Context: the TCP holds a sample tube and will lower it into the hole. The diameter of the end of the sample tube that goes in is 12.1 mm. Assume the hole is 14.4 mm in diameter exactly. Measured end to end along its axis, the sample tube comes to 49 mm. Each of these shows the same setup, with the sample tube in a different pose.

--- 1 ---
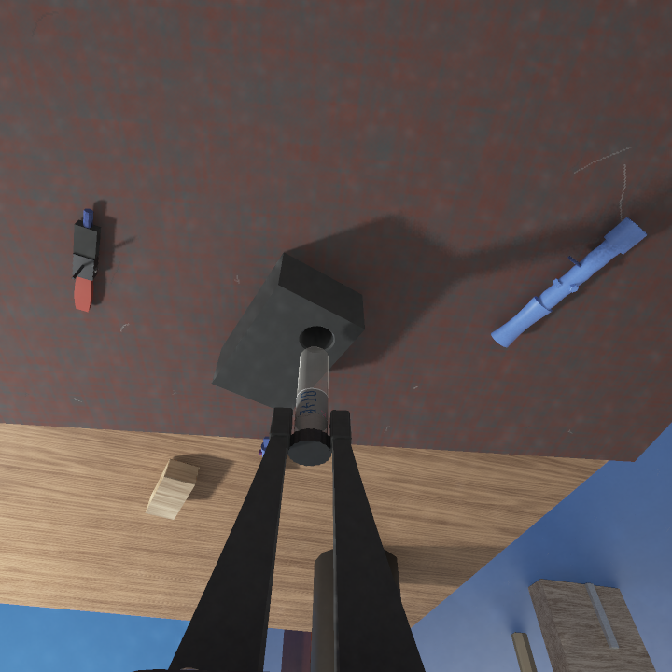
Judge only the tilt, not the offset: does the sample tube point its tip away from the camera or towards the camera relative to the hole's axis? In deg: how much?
0.0°
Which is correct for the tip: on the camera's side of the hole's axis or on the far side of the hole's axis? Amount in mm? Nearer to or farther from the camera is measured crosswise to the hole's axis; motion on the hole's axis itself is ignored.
Far side, 1.4 mm
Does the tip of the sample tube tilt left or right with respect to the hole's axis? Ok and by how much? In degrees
0.0°
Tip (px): (314, 356)
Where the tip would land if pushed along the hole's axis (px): (315, 341)
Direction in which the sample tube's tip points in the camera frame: [0.01, -0.66, 0.75]

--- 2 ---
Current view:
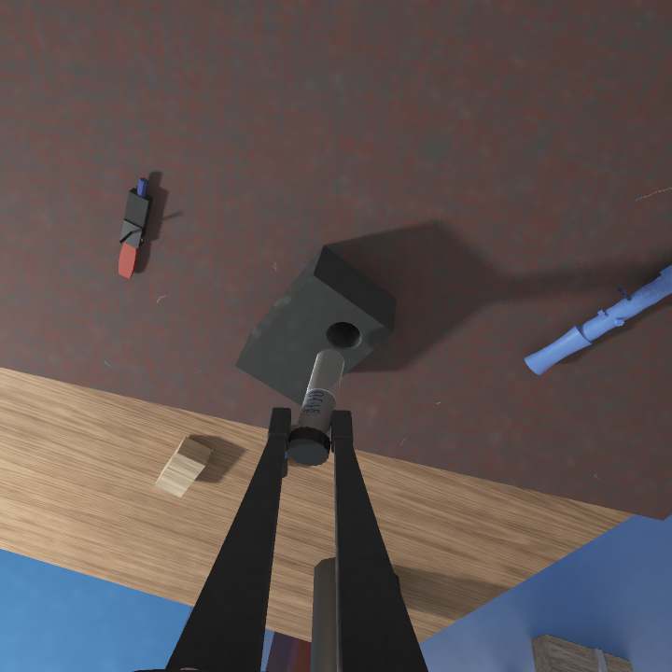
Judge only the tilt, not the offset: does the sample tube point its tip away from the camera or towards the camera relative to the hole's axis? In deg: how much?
0.0°
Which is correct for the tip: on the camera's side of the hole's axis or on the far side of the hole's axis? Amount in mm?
Far side, 5.7 mm
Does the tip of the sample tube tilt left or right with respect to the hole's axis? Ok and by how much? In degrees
Right, 0.5°
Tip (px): (330, 358)
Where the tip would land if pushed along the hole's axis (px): (334, 344)
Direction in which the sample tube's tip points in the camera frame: [0.17, -0.62, 0.76]

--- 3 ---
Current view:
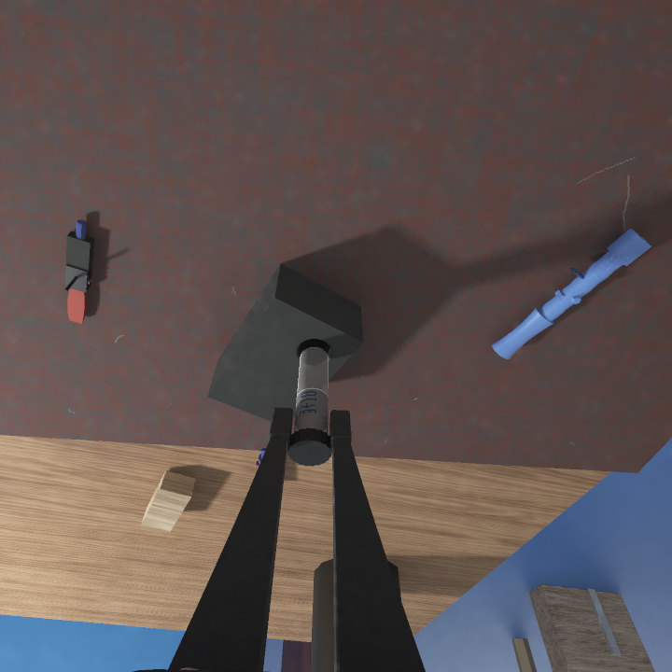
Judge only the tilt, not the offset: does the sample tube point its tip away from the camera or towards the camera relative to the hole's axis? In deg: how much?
0.0°
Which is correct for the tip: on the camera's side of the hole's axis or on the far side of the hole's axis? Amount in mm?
0.0 mm
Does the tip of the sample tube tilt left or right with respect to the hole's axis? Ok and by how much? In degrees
0.0°
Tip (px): (314, 356)
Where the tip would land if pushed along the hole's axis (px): (314, 352)
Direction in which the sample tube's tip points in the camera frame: [0.00, -0.65, 0.76]

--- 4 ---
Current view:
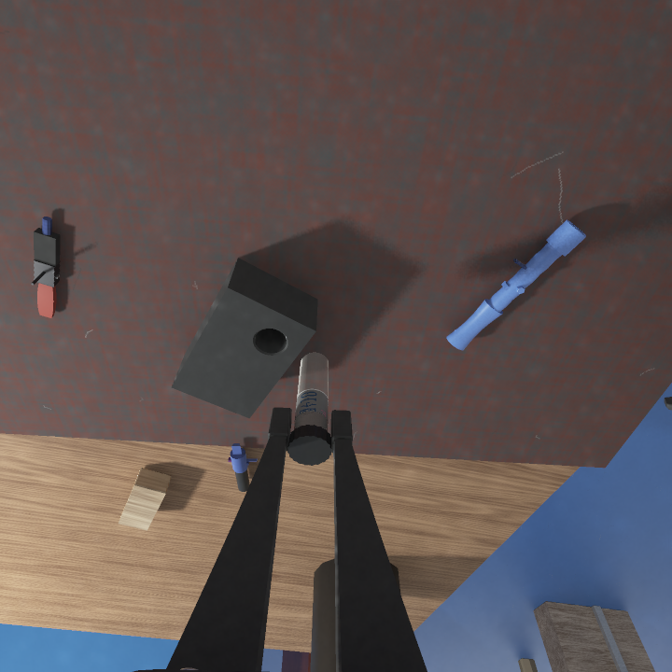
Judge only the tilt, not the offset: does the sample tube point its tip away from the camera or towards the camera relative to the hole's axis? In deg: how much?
Away, 3.5°
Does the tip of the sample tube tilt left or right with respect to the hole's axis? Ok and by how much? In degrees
Right, 0.5°
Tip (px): (314, 362)
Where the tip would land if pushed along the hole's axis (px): (315, 344)
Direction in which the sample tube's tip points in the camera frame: [0.01, -0.58, 0.82]

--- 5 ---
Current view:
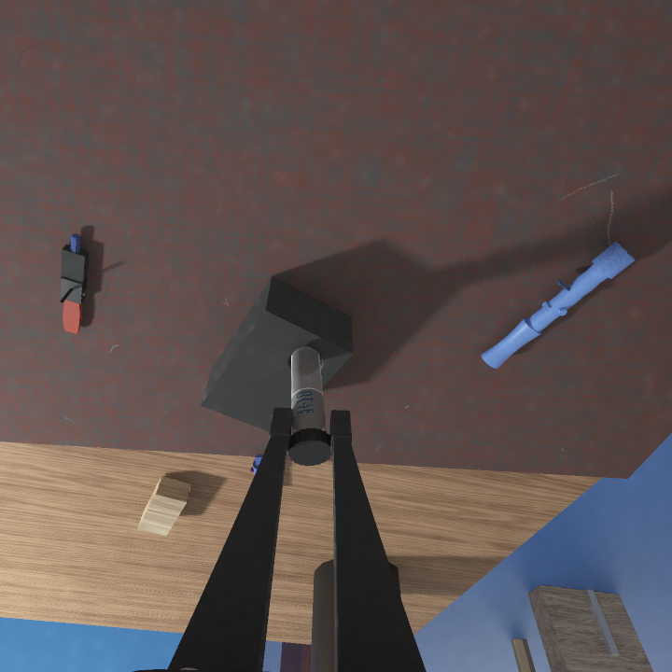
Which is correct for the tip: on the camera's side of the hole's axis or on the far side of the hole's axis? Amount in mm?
Camera's side, 6.0 mm
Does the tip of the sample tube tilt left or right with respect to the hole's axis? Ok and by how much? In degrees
Left, 4.9°
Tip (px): (305, 356)
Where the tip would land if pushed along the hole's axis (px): (305, 353)
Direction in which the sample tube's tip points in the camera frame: [-0.08, -0.65, 0.75]

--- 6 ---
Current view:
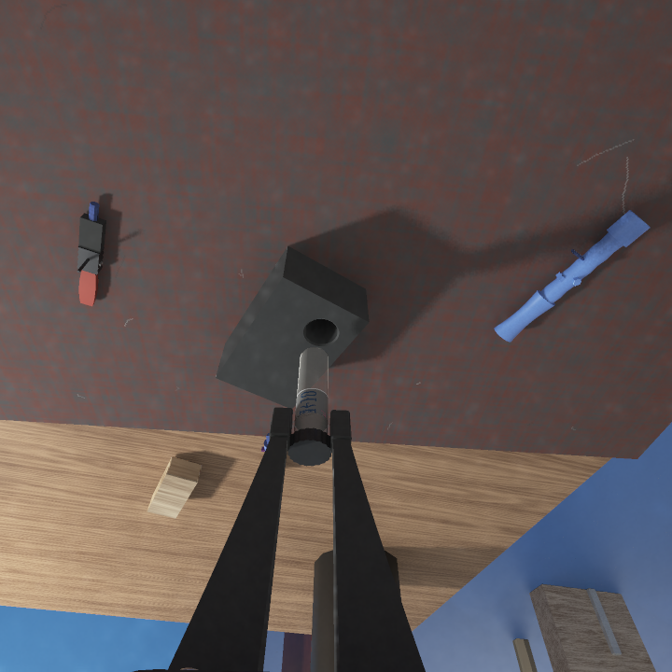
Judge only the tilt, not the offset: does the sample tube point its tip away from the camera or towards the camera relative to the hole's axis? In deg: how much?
0.0°
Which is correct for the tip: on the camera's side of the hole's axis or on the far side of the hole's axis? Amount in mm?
Far side, 4.0 mm
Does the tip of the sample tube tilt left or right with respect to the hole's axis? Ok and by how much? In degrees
0.0°
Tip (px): (314, 356)
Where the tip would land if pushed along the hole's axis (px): (315, 339)
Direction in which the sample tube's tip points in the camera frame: [0.00, -0.65, 0.76]

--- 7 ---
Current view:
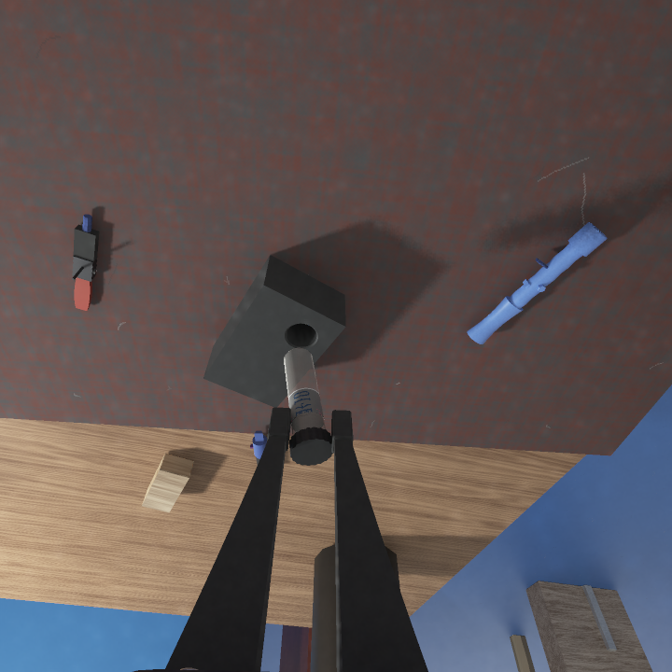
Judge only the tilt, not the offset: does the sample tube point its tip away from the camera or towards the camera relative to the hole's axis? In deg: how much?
Away, 1.5°
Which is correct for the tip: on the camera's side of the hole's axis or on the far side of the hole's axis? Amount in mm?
Camera's side, 5.7 mm
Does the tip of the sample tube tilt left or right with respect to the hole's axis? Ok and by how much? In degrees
Left, 9.3°
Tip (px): (297, 357)
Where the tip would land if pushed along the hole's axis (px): (300, 326)
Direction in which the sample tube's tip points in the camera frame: [-0.16, -0.64, 0.75]

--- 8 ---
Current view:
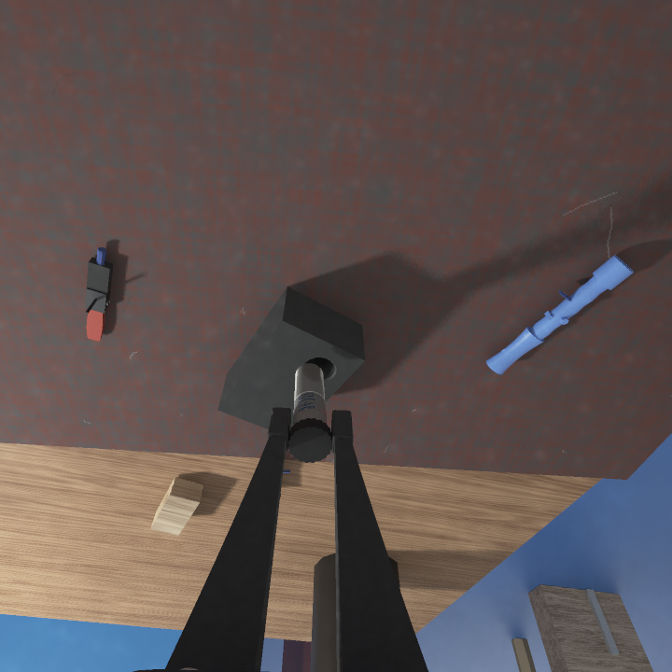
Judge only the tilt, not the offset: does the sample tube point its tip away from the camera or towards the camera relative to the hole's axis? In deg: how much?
Away, 16.2°
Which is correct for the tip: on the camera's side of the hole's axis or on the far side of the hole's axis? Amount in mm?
Camera's side, 5.3 mm
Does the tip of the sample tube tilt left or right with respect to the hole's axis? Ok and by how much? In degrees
Left, 2.4°
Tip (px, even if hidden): (309, 374)
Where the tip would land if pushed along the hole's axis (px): (310, 361)
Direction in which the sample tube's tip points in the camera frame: [-0.05, -0.42, 0.91]
